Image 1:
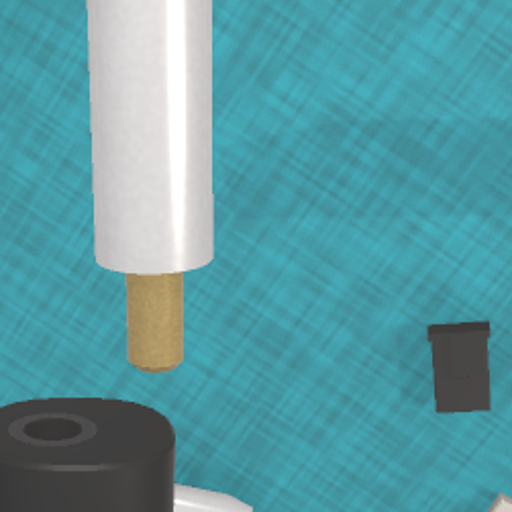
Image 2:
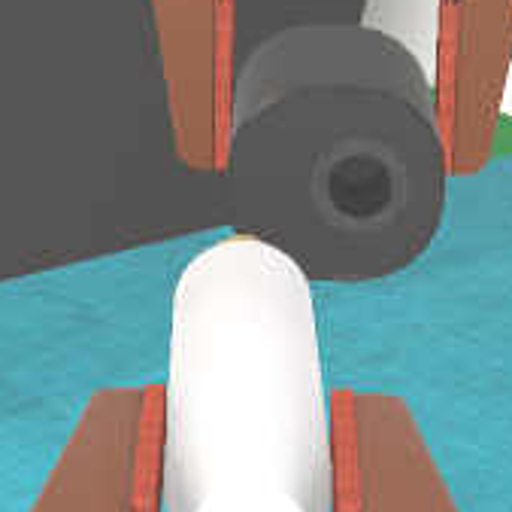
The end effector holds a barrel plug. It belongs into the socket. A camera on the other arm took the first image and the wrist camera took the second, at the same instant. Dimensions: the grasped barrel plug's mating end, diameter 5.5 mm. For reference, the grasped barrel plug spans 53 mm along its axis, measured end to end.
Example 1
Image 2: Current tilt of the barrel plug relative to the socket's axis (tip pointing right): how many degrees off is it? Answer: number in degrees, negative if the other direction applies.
-2
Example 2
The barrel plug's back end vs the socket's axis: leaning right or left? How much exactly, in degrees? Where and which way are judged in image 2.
2 deg right
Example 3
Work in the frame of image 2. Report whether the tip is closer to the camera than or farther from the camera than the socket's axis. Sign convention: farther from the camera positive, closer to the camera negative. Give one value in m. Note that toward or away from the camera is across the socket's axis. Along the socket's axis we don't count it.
+0.006
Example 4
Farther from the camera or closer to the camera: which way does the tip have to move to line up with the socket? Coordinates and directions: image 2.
Closer
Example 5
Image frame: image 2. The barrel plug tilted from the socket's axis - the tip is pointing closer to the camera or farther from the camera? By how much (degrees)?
0 deg
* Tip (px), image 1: [156, 366]
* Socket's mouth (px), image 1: [52, 429]
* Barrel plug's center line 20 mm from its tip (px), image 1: [152, 164]
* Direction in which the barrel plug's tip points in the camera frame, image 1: [0.04, 0.93, 0.36]
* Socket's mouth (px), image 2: [359, 186]
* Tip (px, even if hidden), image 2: [241, 262]
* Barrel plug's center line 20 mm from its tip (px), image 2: [243, 346]
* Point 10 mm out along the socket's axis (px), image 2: [362, 221]
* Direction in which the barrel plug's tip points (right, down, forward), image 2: [0.01, -0.29, 0.96]
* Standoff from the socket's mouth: 0.004 m
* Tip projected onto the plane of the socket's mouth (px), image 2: [242, 245]
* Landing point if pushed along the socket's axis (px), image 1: [155, 407]
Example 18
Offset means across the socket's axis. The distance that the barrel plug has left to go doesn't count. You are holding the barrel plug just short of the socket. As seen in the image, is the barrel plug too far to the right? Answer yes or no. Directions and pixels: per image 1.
Yes
